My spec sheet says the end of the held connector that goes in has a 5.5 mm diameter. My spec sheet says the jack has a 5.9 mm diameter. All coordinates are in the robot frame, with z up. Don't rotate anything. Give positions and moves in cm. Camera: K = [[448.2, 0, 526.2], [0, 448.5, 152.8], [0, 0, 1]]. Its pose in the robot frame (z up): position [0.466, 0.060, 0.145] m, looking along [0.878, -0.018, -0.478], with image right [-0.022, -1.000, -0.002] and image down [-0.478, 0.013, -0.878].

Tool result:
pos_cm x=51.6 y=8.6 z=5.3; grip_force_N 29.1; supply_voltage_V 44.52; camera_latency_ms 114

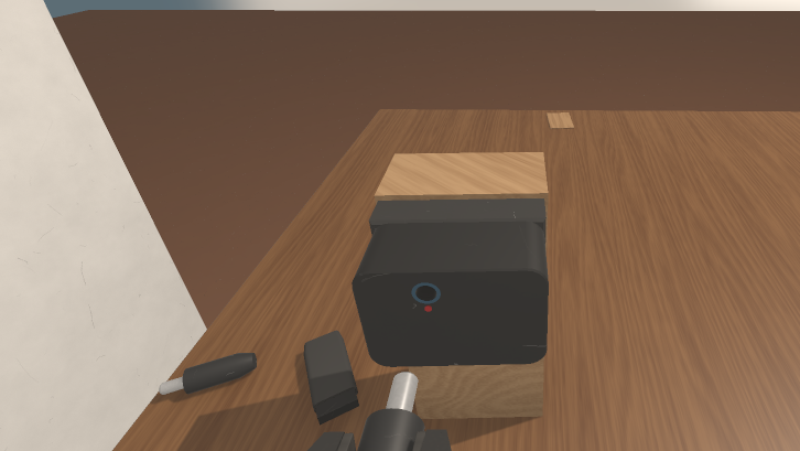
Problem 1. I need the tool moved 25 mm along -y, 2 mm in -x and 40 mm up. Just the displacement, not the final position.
x=-0.2 y=-2.5 z=4.0
